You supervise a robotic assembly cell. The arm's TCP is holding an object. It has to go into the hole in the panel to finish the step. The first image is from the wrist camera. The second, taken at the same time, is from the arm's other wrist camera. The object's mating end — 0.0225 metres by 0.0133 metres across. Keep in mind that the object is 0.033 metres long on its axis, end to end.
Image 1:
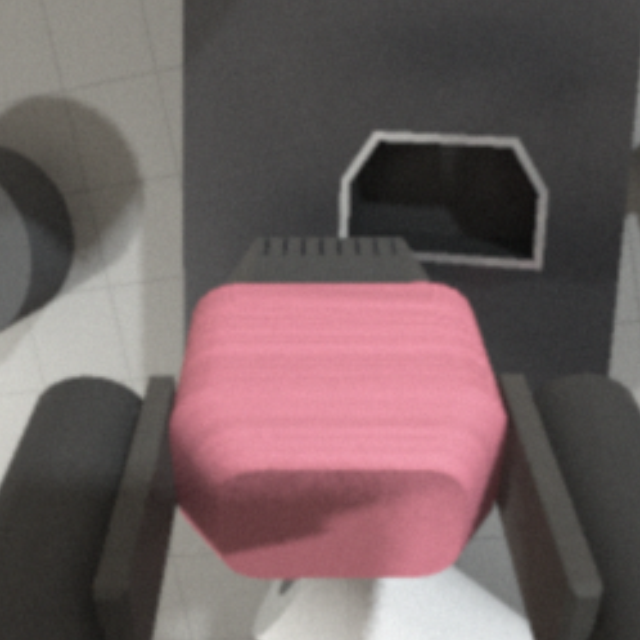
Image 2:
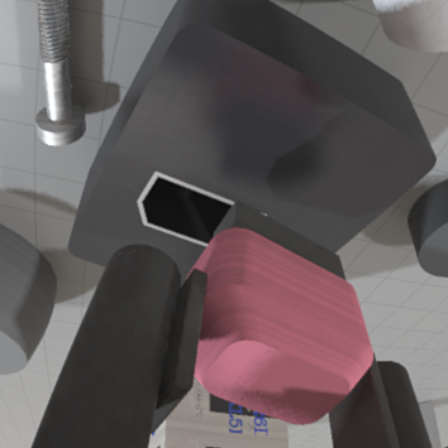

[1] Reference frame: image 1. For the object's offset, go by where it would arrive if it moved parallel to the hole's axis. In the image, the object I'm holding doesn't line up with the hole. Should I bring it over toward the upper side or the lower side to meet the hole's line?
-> upper

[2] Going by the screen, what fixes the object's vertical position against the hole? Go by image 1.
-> Bring it higher
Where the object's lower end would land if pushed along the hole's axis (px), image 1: (344, 263)
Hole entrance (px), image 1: (441, 199)
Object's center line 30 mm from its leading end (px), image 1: (339, 498)
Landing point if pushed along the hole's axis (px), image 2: (267, 210)

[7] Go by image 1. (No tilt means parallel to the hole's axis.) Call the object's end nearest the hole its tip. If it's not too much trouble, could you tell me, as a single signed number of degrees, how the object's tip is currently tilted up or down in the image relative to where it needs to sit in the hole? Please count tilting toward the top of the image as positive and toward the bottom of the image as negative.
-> +17.0°

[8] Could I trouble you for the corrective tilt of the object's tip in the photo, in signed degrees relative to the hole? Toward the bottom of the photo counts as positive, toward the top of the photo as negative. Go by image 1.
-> +17.0°

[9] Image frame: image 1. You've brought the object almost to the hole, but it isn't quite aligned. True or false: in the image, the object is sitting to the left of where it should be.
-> True

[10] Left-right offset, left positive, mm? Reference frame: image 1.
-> 11.8 mm
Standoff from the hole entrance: 11.1 mm
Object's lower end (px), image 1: (328, 287)
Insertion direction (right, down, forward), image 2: [-0.04, -0.74, 0.67]
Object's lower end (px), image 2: (270, 254)
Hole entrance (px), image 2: (195, 216)
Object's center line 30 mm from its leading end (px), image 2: (276, 372)
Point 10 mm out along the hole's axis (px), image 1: (437, 214)
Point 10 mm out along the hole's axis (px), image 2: (193, 256)
